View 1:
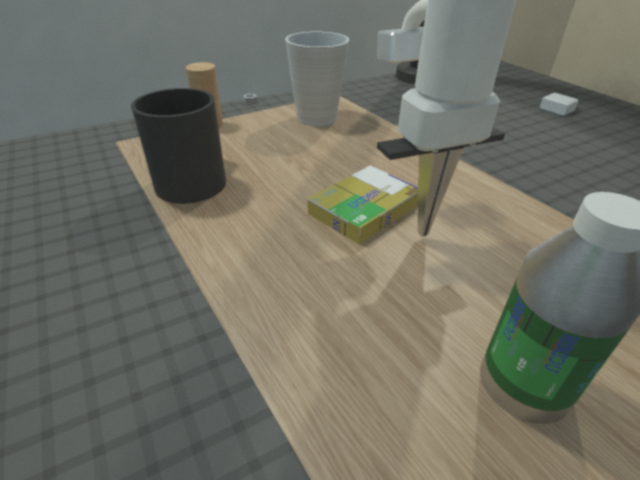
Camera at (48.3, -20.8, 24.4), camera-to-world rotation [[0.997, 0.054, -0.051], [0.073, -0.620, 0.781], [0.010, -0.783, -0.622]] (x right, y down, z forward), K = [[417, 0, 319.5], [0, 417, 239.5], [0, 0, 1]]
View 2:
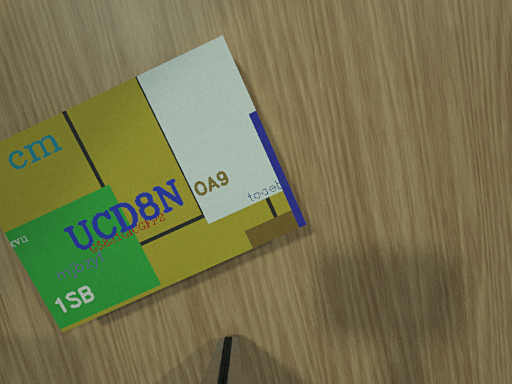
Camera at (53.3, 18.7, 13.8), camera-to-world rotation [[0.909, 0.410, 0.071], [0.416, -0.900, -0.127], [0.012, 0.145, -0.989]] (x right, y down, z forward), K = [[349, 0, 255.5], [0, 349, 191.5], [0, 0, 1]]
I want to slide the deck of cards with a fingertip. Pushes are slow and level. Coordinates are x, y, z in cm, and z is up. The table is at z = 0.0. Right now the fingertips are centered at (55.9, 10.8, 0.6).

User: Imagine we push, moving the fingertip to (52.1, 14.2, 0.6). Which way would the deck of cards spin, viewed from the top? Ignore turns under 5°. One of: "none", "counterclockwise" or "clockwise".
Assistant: none
